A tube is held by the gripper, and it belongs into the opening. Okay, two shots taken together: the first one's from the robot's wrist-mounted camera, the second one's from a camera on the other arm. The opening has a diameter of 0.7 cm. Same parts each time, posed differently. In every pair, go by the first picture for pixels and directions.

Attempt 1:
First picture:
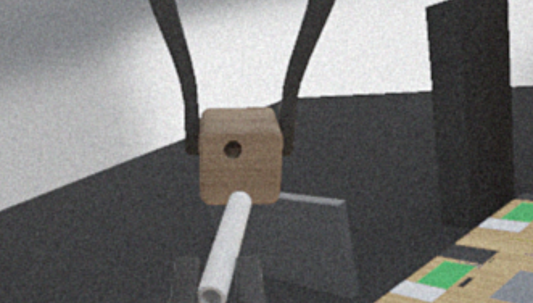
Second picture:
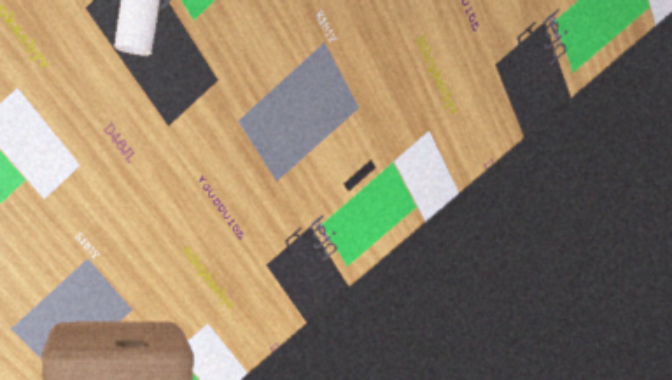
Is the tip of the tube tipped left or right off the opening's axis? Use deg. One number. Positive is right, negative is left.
10

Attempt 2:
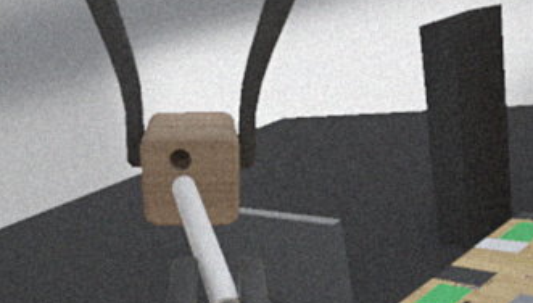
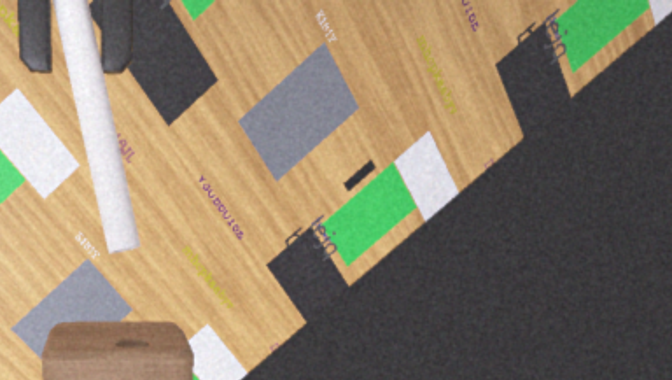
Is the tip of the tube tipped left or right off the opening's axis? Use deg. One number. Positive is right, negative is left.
-14

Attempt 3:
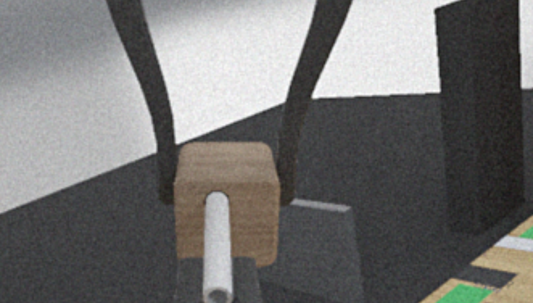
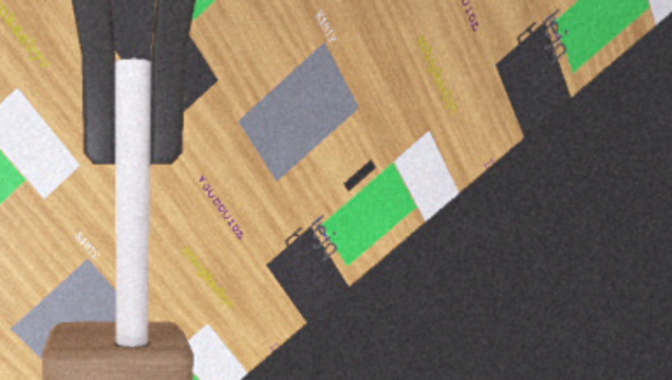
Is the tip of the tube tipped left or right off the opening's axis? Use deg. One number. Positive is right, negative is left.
0

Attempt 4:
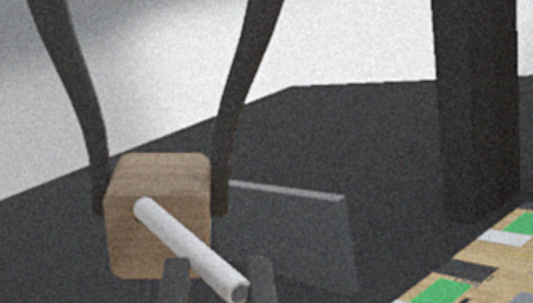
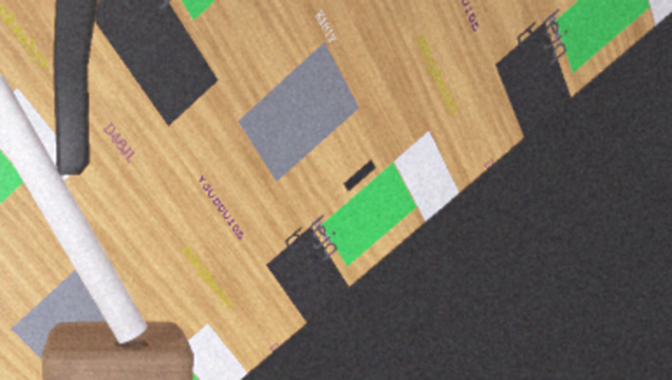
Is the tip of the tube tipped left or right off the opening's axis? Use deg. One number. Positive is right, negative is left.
-29

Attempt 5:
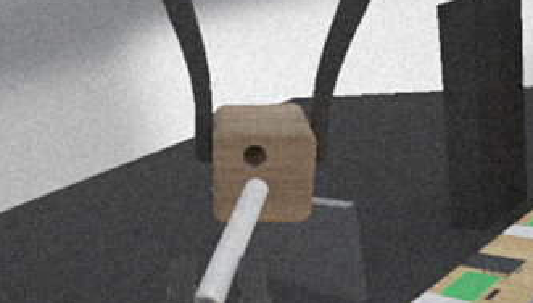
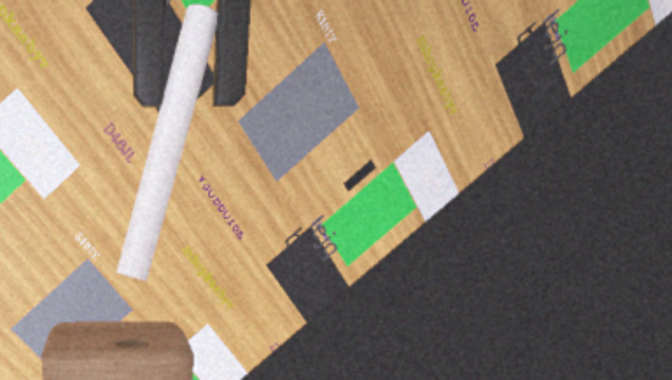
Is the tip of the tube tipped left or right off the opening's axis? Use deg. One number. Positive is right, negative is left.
17
